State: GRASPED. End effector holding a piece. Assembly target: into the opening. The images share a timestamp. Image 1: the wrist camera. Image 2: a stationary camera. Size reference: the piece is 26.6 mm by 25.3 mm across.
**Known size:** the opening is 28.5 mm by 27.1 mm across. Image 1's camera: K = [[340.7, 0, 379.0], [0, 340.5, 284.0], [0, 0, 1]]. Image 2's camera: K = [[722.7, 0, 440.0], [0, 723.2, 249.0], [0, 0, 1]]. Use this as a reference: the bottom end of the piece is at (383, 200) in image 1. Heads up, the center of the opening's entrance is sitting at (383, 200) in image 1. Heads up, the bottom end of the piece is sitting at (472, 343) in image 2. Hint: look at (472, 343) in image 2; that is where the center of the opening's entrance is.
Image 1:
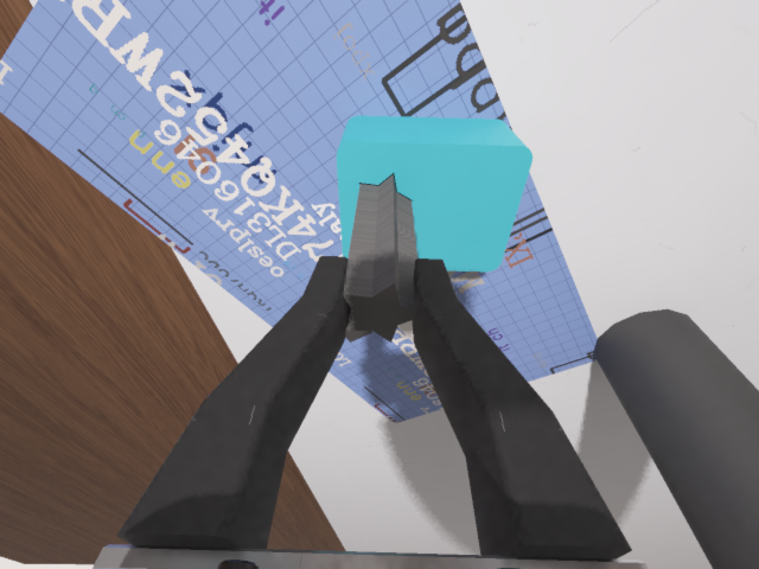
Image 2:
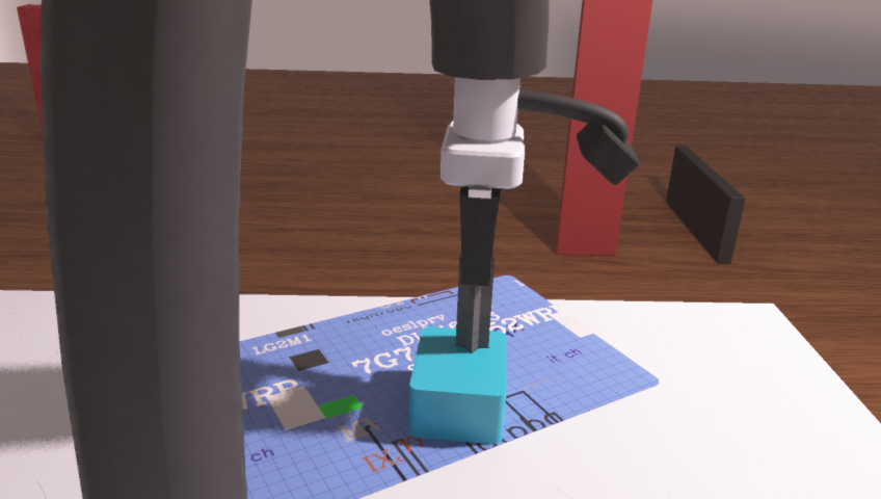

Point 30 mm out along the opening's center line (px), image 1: (382, 232)
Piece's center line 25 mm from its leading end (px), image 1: (382, 226)
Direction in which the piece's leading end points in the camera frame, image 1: [0.02, -0.64, 0.77]
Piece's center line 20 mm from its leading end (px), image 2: (473, 321)
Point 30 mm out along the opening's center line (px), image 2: (474, 311)
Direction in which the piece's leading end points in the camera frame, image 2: [-0.03, 0.91, 0.42]
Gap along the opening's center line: 0.2 mm
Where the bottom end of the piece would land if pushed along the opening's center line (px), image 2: (472, 343)
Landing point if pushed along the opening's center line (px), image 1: (383, 200)
